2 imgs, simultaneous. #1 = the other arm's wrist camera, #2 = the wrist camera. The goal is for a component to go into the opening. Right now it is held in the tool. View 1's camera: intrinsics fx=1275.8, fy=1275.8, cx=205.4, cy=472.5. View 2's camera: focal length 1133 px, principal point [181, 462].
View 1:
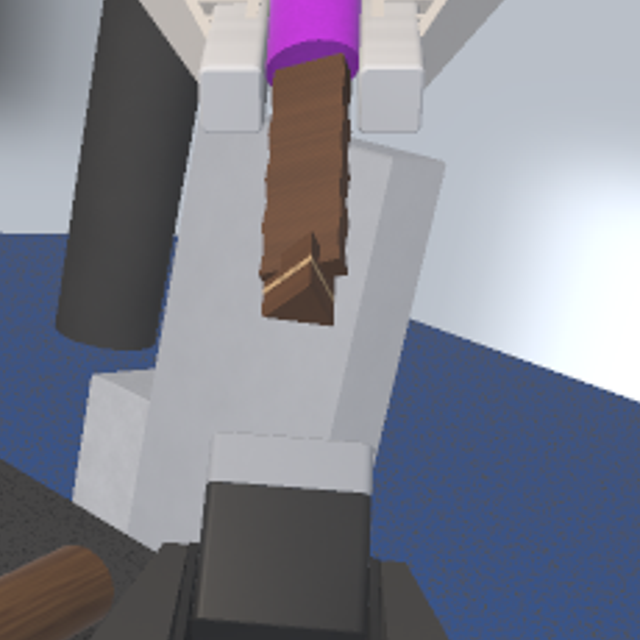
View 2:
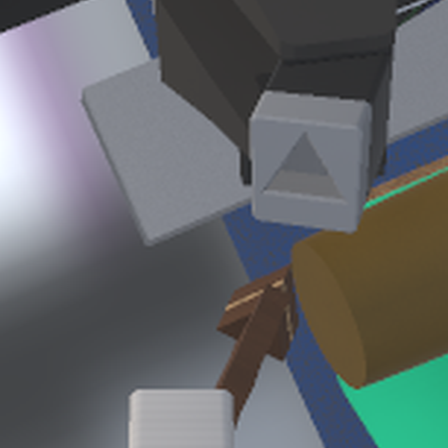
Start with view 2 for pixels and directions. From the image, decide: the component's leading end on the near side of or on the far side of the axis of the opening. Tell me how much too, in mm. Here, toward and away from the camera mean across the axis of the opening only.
0.7 mm to the near side
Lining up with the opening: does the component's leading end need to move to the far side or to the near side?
far side
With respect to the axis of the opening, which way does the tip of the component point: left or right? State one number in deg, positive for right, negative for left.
+1
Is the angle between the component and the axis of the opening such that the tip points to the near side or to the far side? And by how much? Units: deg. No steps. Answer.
1° to the far side
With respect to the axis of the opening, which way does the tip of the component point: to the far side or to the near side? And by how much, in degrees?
1° to the far side
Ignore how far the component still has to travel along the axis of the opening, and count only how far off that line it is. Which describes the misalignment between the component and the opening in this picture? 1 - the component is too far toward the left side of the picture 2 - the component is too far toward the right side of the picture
2
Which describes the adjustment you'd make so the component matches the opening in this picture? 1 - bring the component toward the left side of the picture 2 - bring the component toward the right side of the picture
1
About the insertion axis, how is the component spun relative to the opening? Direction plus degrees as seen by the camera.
CW 22°
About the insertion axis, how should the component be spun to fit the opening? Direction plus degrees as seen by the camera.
CCW 22°
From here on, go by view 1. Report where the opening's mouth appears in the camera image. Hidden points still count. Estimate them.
[289, 471]
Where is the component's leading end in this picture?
[301, 310]
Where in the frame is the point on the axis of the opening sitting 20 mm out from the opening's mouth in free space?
[299, 341]
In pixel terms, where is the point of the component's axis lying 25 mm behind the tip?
[307, 172]
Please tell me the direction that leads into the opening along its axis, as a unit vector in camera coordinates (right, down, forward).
[-0.10, 0.86, -0.50]
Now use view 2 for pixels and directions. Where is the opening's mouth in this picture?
[304, 177]
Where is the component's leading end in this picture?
[275, 290]
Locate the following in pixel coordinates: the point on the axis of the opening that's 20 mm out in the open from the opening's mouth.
[270, 256]
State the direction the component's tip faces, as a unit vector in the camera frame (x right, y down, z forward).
[0.32, -0.71, 0.63]
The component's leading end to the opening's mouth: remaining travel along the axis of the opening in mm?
27.1 mm
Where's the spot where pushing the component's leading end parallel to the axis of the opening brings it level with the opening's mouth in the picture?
[320, 179]
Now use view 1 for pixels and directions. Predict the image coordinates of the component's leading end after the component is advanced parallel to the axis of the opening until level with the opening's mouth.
[288, 481]
